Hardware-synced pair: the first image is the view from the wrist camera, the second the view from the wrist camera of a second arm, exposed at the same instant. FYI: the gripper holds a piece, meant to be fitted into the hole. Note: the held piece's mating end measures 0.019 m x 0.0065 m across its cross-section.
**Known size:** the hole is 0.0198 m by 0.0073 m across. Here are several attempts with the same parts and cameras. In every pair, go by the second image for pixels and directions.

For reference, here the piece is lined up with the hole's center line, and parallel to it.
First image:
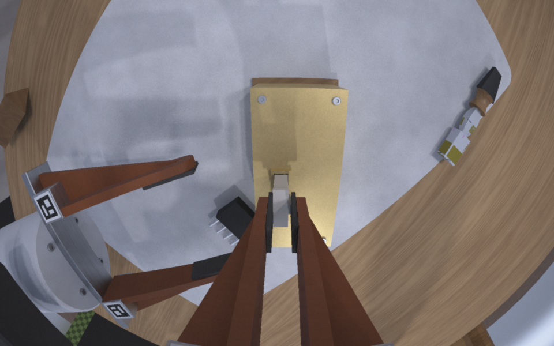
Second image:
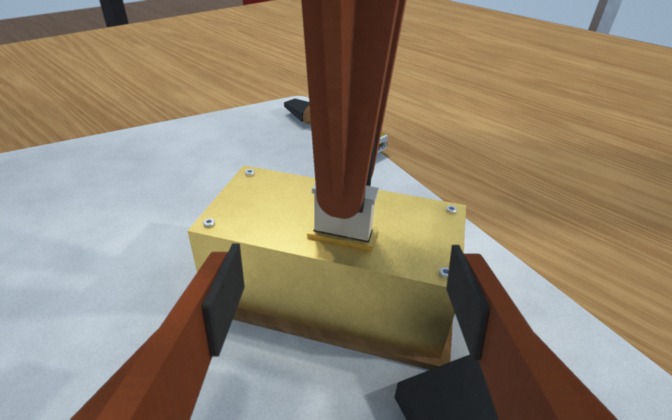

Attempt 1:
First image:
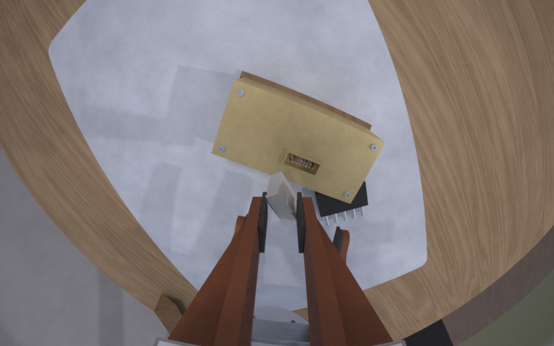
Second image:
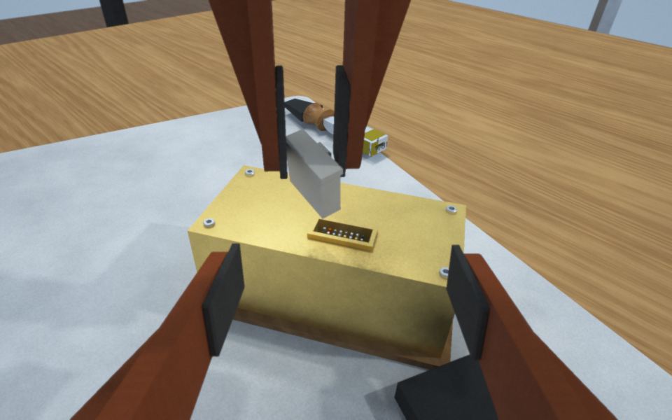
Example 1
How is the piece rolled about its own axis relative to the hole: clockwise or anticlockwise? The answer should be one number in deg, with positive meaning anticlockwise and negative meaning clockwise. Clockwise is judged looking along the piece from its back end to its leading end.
-40
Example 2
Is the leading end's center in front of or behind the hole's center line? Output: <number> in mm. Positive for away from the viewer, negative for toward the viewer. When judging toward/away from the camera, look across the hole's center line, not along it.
-6.0
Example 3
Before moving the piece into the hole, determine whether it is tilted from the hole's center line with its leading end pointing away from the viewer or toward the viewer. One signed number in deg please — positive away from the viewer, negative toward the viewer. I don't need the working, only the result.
12
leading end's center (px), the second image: [314, 195]

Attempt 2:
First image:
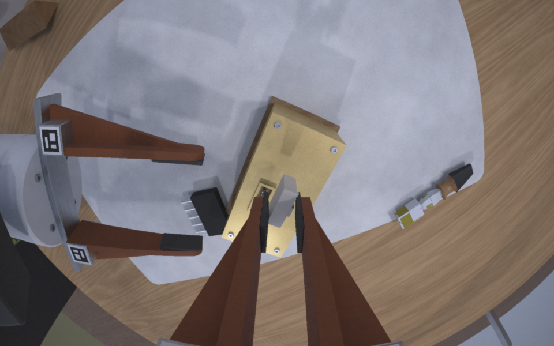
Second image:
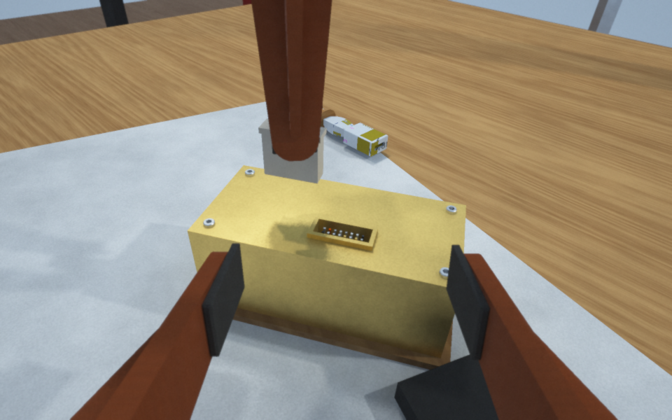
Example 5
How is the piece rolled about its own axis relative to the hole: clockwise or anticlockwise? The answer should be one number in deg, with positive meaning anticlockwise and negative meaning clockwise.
0
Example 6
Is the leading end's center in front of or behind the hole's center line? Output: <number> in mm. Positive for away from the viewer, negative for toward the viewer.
11.1
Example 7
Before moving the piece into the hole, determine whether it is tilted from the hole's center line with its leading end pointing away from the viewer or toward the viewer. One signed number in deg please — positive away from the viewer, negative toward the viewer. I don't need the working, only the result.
0
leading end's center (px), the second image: [293, 174]

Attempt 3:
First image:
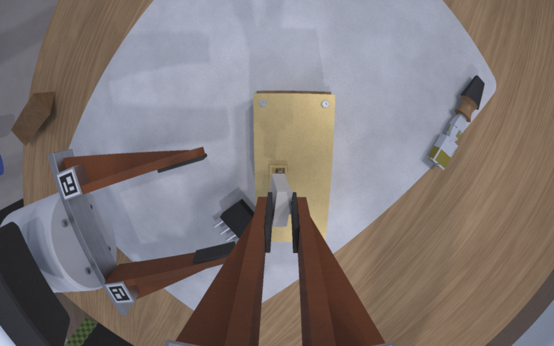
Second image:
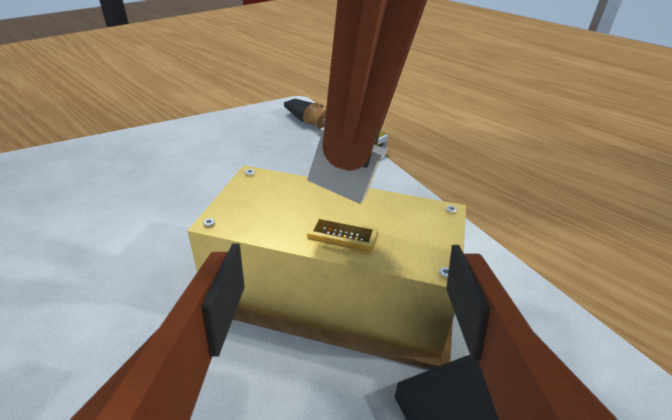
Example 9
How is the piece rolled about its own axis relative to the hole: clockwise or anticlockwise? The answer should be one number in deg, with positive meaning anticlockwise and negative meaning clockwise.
-6
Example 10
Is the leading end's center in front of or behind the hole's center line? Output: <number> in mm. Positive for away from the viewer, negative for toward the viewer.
0.5
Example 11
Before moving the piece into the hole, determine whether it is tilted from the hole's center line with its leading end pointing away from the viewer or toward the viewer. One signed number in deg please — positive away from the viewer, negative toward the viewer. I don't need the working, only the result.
-10
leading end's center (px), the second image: [336, 189]

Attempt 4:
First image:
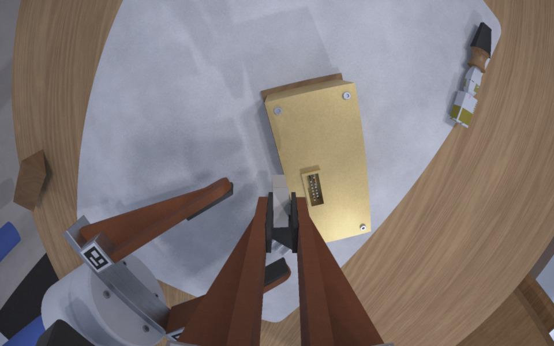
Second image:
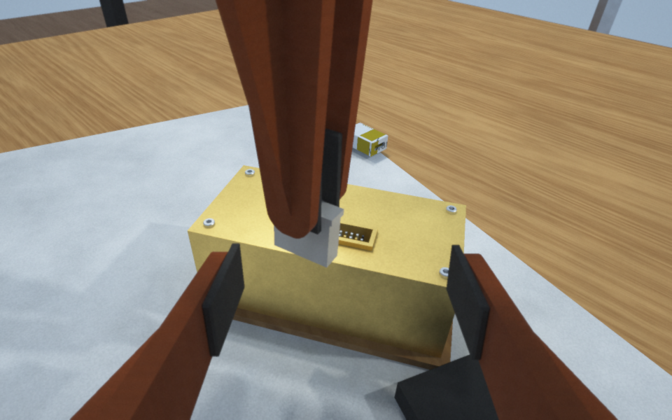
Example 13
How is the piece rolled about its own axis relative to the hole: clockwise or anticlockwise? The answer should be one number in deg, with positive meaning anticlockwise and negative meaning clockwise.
-14
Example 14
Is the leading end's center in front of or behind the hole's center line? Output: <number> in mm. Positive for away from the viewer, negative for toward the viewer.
-16.3
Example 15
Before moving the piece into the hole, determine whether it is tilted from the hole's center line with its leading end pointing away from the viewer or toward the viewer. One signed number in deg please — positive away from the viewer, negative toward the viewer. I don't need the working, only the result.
-4
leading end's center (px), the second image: [305, 251]
